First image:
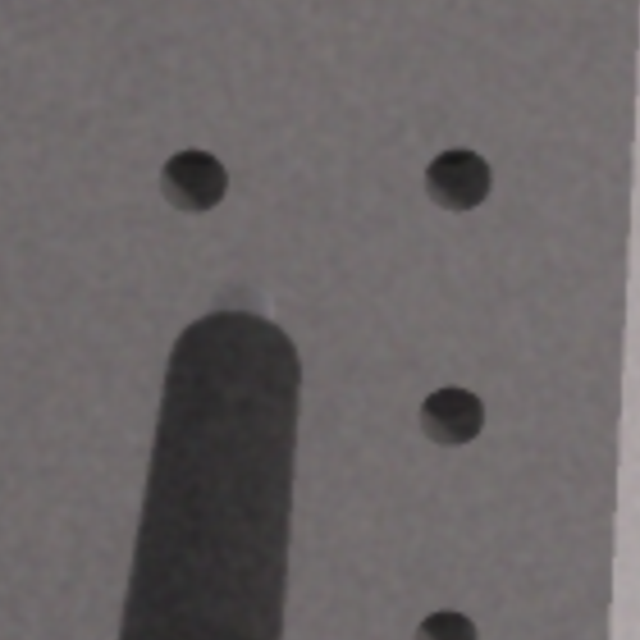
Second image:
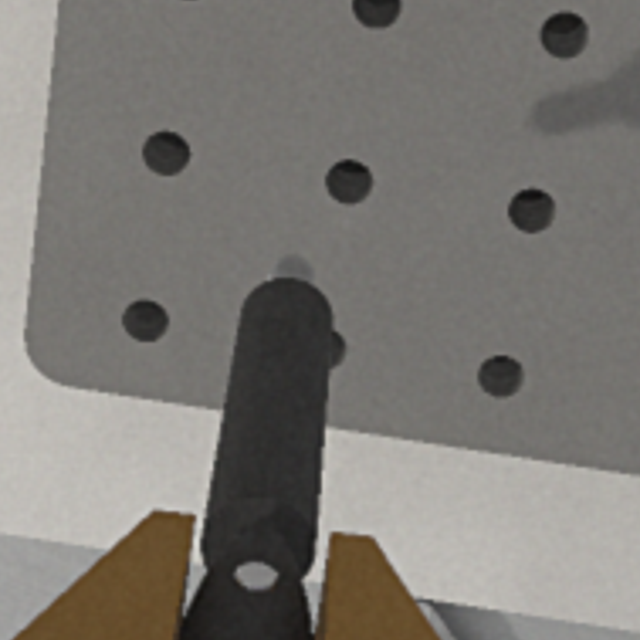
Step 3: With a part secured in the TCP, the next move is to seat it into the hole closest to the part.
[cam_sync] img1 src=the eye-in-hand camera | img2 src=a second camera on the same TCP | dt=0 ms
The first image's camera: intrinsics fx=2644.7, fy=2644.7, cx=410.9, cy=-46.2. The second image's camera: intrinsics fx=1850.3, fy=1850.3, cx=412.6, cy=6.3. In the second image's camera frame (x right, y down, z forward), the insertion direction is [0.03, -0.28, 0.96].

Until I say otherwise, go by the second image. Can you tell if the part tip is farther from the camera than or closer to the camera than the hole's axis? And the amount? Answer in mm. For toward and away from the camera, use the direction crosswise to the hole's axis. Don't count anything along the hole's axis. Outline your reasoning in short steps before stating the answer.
The second image: tip at [292, 276], hole at [349, 182]
The first image: tip at [241, 310], hole at [193, 181]
Let g be the gap along the axis, d the offset away from the second image's camera, and s the offset to the right in the second image
s ≈ -3.0 mm
In the second image it looks 7.9 mm out along the axis: 0.38 g + 0.93 d + 0.02 s = 7.9
In the first image it looks 6.7 mm out along the axis: 0.41 g - 0.91 d + 0.02 s = 6.7
Solving: g = 18.6 mm, d = 1.0 mm
=> 1.0 mm farther

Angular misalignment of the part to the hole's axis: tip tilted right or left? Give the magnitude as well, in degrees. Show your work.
Tip at [292, 276]
30 mm back along its center line: [265, 493]
If it were straight, that would be at [244, 481]
The difference has a component of 22.4 px right
At about 16.26 px/mm, that's 22.4 / 16.26 = 1.4 mm
Its rear end leans asin(1.4 / 30) = 3° that way, so its tip points left
=> 3° left

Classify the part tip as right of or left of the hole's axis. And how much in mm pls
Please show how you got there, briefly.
Tip at [292, 276], hole at [349, 182]
Gap along the axis ≈ 18.8 mm
Pushed straight in, it lands at [313, 184]
Its miss has a component of 35.0 px left
Scale that way ≈ 11.54 px/mm
Offset = 35.0 / 11.54 = 3.0 mm
=> 3.0 mm left

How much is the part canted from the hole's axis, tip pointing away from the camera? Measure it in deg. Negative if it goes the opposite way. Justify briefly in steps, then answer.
If it were straight, the part would be seen about 25° from end-on
It's seen about 26° from end-on
Its rear end leans 26 - 25 = 1° farther from the camera, so its tip points closer to the camera
=> -1
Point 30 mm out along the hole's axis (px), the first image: [177, 426]
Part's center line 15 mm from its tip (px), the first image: [224, 445]
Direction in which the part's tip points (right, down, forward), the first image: [-0.01, -0.31, 0.95]
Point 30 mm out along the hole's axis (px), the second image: [320, 339]
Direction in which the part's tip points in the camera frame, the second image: [-0.01, -0.31, 0.95]
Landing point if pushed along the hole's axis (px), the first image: [244, 169]

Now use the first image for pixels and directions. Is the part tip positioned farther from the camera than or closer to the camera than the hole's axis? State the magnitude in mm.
0.9 mm closer
